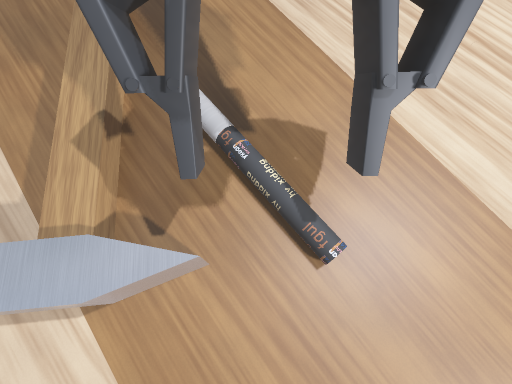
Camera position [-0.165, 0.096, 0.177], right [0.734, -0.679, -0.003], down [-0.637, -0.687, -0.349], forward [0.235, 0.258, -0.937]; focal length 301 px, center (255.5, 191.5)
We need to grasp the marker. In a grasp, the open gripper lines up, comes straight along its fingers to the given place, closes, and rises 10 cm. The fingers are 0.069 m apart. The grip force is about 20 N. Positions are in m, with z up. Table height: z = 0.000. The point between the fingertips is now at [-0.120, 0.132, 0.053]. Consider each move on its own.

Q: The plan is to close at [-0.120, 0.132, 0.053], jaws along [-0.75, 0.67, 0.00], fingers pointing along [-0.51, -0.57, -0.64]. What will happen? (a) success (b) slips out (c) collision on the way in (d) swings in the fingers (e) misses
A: e

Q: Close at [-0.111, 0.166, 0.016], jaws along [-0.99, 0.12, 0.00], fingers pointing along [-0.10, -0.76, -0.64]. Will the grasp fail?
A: No

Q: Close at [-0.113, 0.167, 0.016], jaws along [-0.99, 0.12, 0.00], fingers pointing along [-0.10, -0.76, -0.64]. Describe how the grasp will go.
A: It's held firmly, and lifts cleanly.
